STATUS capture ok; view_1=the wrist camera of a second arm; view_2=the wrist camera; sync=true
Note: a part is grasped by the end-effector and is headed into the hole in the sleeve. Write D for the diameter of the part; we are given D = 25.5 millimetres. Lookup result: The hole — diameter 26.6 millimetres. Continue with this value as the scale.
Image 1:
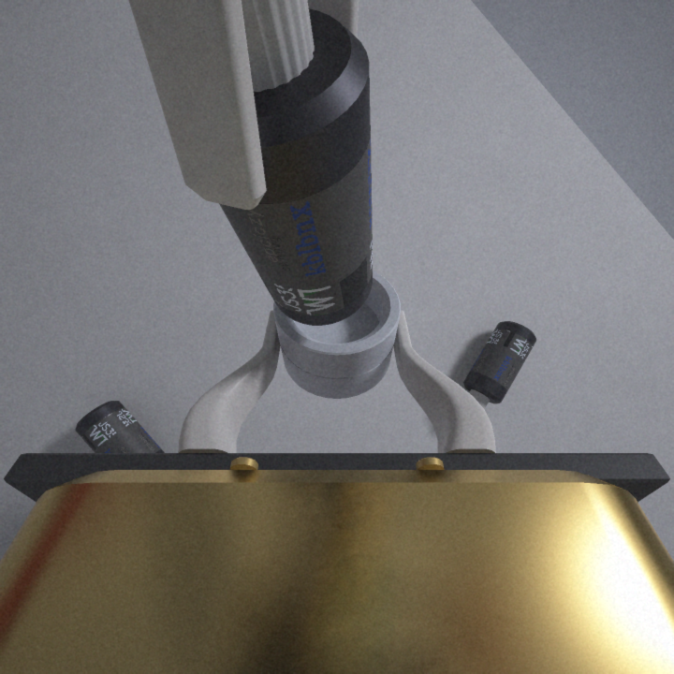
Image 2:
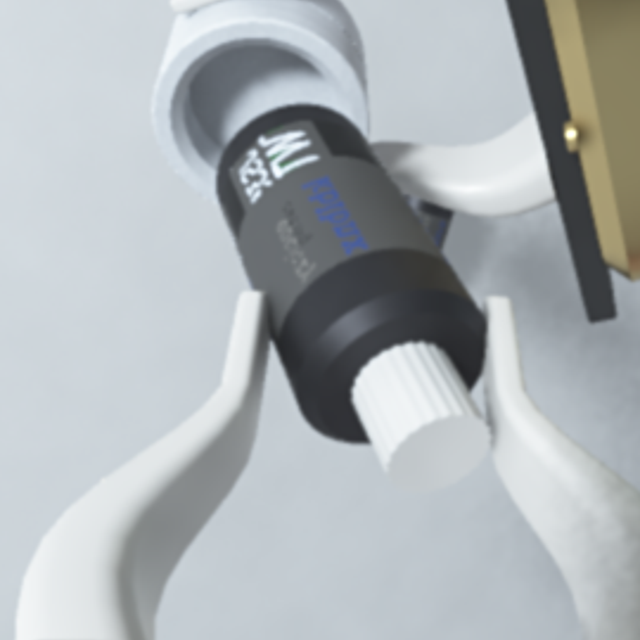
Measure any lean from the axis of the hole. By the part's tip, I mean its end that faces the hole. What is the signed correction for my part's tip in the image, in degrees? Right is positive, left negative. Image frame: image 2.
17°
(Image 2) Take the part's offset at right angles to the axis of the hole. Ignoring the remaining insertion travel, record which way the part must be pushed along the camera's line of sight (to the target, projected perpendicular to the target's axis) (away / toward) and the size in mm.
Toward, 1.3 mm
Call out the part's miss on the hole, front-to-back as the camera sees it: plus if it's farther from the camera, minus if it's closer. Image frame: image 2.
+1.3 mm
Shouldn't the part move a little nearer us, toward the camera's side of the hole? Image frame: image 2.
Yes
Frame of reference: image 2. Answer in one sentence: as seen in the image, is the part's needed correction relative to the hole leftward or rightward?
Its needed correction is leftward.
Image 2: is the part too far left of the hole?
no
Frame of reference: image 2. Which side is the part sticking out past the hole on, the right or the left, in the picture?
right
